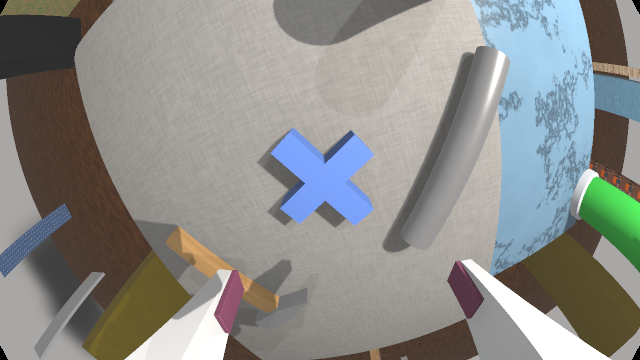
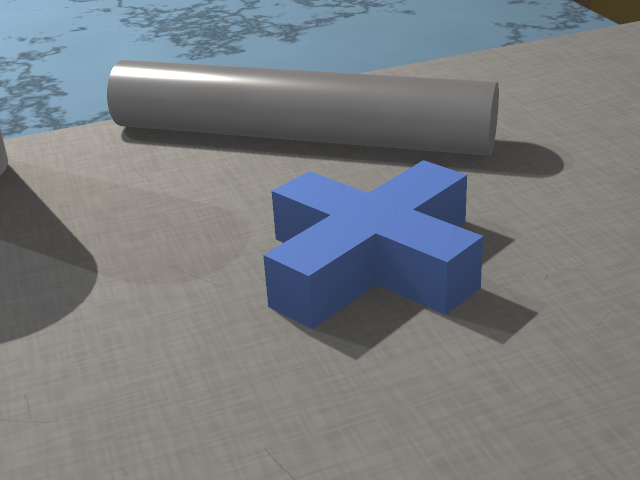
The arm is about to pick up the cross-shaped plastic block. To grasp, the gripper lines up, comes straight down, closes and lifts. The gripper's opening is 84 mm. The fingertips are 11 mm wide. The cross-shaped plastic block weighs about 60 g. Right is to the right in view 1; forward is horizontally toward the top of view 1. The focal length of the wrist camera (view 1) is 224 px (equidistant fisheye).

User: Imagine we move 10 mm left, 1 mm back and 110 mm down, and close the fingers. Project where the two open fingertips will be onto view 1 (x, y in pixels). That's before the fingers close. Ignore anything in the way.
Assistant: (271, 177) and (374, 175)

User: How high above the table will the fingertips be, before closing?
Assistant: 9 mm

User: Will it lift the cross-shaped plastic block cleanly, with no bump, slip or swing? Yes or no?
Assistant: Yes
